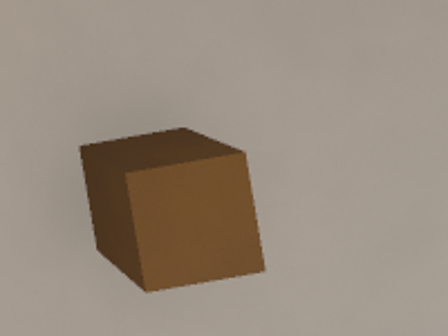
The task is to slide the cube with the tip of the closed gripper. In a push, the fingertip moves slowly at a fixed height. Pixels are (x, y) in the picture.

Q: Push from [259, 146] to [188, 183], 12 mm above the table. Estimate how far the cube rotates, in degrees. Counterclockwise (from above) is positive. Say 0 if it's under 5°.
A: 0
